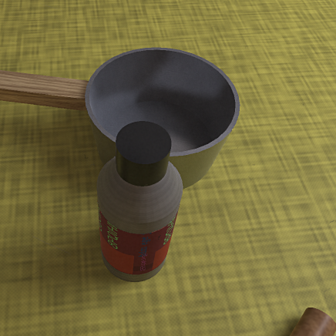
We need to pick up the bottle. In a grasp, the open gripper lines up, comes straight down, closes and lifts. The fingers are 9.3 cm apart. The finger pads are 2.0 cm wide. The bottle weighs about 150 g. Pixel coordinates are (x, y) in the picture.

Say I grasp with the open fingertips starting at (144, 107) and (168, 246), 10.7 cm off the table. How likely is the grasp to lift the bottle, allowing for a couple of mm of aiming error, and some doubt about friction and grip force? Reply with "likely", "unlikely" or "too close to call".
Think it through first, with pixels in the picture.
Way in: clear.
The fingers overlap it by 2.2 cm from their tips.
Width at the pads: 2.8 cm
Once gripped, the pads press on it about 15° from head-on.
Weight: about 150 g
Center of mass: (137, 214), 0.6 cm horizontally from the middle of where it's gripped
The pads can hold that.
Answer: likely
